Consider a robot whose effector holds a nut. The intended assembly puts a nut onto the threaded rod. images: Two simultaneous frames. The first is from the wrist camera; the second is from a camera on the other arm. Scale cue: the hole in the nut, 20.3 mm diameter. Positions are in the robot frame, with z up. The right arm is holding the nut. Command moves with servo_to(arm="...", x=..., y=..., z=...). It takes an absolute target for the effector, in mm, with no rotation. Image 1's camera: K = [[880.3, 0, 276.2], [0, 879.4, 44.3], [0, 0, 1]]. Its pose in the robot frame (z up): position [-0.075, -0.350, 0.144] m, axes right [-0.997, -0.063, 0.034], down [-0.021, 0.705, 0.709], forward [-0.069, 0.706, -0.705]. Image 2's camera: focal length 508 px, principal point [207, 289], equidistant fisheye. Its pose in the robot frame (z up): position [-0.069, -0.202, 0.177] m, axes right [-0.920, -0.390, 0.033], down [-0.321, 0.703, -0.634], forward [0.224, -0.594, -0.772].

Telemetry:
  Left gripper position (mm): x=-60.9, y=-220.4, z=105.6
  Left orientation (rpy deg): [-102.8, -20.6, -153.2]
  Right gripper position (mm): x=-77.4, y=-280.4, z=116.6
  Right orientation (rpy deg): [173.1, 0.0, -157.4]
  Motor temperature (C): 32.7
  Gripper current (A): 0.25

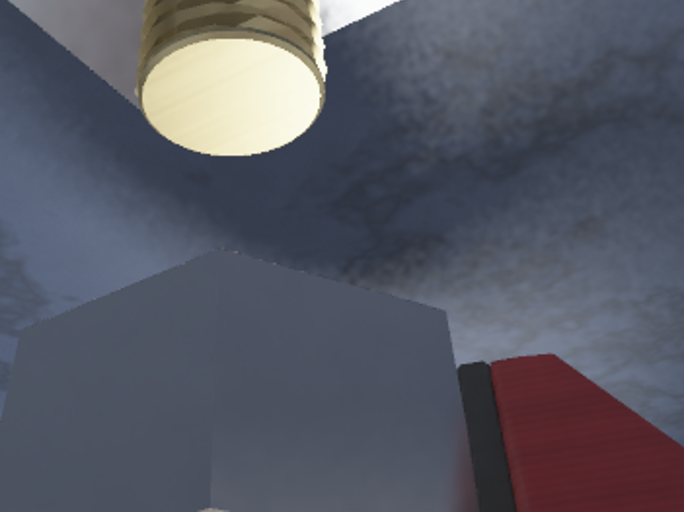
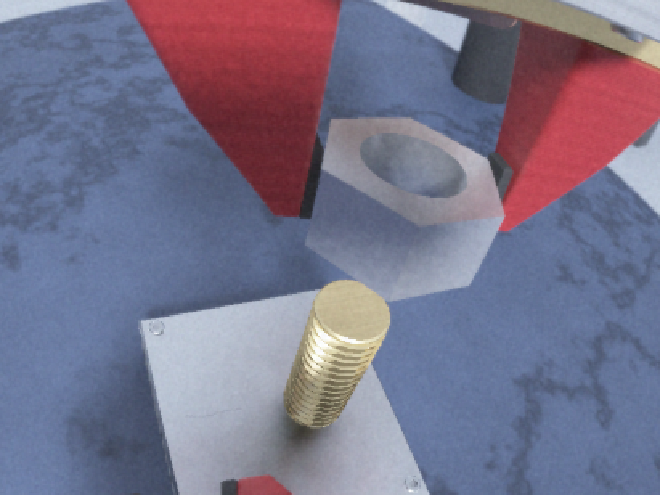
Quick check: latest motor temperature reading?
32.7 C
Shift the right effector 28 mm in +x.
servo_to(arm="right", x=-49.4, y=-280.4, z=116.6)
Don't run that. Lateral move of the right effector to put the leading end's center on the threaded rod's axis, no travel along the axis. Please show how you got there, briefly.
Now at x=-77.4, y=-280.4, z=116.6
Move by x=1.0, y=-2.8, z=0.0
x: -77.4 + 1.0 = -76.4
y: -280.4 - 2.8 = -283.2
z: 116.6 + 0.0 = 116.6
Answer: servo_to(arm="right", x=-76.4, y=-283.2, z=116.6)
